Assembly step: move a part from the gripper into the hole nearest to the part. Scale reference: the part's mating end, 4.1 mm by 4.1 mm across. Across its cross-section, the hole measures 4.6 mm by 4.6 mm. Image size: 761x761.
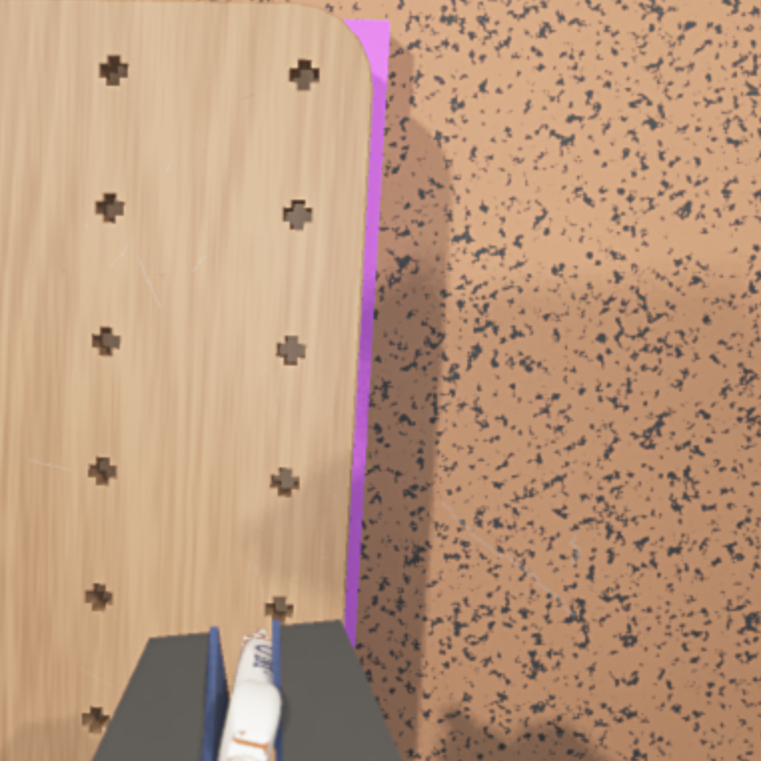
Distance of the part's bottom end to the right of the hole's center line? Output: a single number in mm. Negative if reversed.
-1

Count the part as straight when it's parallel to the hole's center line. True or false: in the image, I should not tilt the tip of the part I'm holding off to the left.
True

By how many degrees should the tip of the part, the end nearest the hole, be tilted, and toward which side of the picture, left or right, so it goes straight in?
3.4° to the right

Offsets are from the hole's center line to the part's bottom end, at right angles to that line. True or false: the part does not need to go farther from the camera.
False

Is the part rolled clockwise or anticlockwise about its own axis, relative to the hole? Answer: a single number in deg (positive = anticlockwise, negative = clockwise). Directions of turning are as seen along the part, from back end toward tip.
-9.5

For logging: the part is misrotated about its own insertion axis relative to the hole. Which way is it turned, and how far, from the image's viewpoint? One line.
clockwise 9.5 degrees

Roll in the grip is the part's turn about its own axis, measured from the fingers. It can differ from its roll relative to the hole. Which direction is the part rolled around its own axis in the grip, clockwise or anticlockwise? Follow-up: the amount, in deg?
Clockwise, 18.2 deg

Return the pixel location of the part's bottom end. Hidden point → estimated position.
[258, 642]

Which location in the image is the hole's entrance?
[278, 610]

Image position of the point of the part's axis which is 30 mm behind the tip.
[248, 734]

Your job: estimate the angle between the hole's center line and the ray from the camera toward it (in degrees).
16.9 deg

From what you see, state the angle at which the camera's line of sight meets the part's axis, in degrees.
18.1 deg

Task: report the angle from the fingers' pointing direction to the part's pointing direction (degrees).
20.4 deg

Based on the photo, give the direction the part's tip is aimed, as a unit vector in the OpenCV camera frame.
[0.04, -0.11, 0.99]

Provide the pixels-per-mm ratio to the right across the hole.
6.4

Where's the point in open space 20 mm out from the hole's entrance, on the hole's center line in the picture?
[267, 651]

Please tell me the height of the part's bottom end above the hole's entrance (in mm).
28 mm

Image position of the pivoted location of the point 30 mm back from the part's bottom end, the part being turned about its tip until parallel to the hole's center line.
[230, 733]

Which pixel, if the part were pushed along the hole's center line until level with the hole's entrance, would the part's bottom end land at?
[276, 586]
